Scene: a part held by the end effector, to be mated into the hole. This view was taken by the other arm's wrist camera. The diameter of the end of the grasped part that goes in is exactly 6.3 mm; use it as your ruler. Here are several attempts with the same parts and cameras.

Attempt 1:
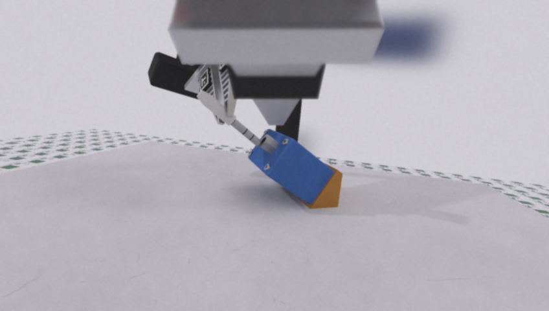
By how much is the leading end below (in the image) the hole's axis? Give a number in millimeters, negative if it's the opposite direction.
4.3
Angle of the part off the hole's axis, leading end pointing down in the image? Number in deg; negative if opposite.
3
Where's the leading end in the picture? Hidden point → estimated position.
(259, 143)
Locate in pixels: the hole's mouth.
(263, 140)
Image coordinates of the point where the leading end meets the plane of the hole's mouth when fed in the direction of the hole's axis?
(259, 144)

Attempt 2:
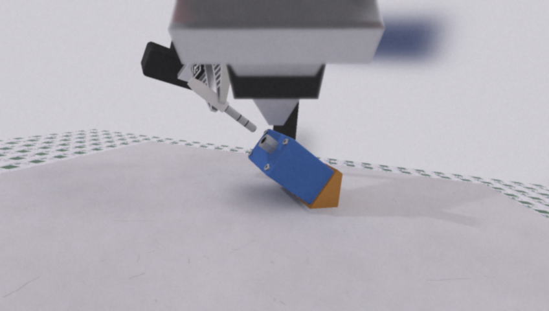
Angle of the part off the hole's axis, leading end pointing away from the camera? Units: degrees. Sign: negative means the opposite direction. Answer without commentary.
0
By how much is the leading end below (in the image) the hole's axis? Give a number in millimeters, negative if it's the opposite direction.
-2.7
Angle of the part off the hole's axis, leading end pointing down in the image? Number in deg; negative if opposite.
0
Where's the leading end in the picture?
(254, 129)
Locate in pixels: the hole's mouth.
(263, 140)
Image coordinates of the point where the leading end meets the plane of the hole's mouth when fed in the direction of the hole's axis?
(264, 137)

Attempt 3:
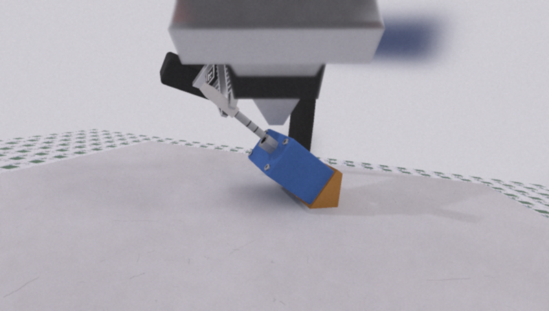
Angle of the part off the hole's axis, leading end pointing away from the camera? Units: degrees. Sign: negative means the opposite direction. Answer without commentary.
-5
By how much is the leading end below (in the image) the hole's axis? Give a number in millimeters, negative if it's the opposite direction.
-3.0
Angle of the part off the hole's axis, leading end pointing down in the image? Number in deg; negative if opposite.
2
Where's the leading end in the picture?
(264, 136)
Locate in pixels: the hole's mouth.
(263, 140)
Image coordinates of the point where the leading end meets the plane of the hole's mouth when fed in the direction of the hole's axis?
(266, 137)

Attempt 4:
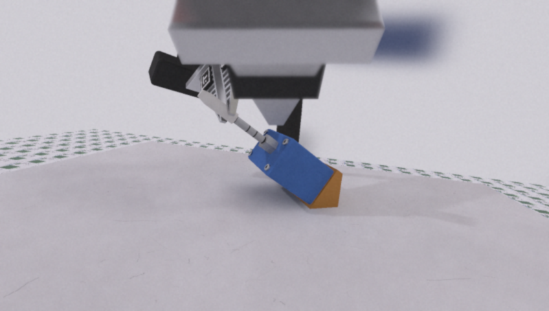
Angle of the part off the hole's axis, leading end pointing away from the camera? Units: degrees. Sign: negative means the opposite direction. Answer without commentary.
0
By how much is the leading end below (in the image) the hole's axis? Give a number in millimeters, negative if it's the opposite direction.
0.0
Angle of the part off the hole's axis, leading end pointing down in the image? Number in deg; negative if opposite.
0
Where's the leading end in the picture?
(263, 140)
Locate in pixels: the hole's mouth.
(263, 140)
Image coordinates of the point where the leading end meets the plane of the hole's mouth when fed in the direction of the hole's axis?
(263, 140)

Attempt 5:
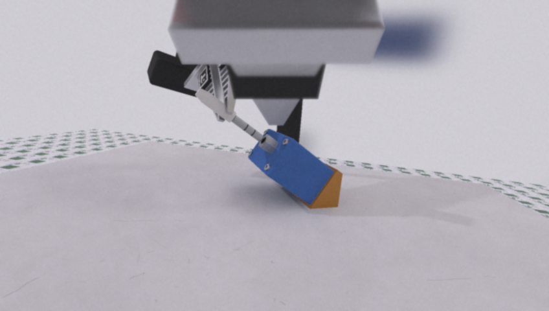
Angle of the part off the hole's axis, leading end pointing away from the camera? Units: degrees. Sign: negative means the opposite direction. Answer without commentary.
0
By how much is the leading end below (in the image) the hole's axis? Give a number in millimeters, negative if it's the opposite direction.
0.0
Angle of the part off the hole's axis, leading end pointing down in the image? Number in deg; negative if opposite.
0
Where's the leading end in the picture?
(261, 139)
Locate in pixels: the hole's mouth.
(263, 140)
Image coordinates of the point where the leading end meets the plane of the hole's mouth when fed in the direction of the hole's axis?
(263, 140)

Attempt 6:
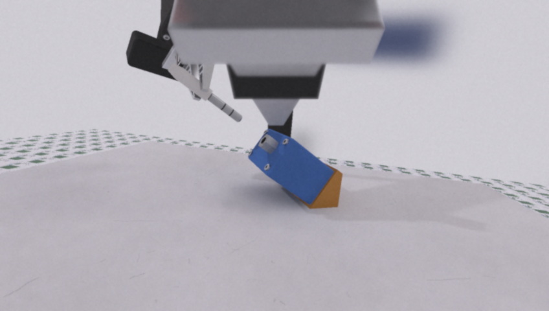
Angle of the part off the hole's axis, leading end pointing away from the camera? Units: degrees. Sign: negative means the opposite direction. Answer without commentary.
0
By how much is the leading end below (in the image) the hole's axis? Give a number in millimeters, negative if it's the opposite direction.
-2.3
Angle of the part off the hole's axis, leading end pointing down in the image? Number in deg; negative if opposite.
0
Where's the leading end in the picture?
(240, 119)
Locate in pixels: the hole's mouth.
(263, 140)
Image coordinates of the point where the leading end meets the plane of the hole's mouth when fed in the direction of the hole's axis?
(265, 138)

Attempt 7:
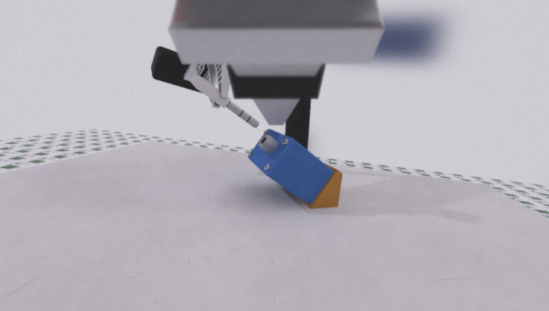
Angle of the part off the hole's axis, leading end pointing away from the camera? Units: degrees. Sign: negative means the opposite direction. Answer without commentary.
-4
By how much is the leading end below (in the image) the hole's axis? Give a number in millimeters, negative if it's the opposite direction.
-6.8
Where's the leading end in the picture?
(257, 125)
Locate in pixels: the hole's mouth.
(263, 140)
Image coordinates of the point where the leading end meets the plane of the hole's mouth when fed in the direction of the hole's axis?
(267, 133)

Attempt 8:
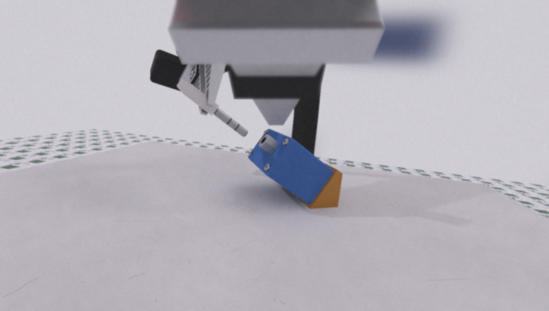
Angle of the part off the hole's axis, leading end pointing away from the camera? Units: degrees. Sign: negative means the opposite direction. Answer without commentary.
-7
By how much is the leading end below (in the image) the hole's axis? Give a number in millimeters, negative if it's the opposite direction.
4.5
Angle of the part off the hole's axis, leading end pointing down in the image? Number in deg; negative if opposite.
1
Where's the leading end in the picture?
(246, 134)
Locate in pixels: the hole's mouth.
(263, 140)
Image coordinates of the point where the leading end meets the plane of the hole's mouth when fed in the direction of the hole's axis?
(261, 145)
